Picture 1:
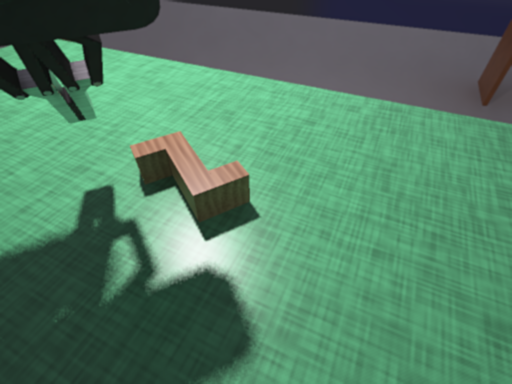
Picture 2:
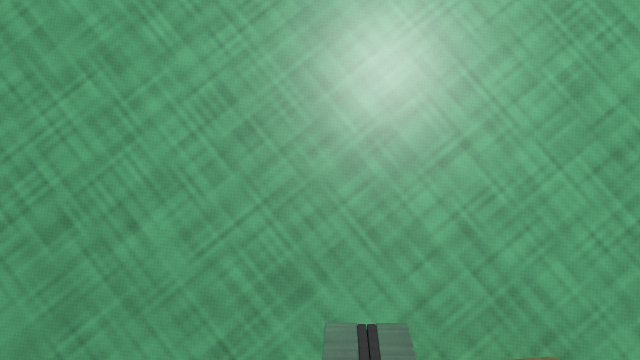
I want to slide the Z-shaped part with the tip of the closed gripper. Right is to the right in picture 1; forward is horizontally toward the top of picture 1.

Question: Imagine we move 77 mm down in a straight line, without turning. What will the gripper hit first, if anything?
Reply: The table
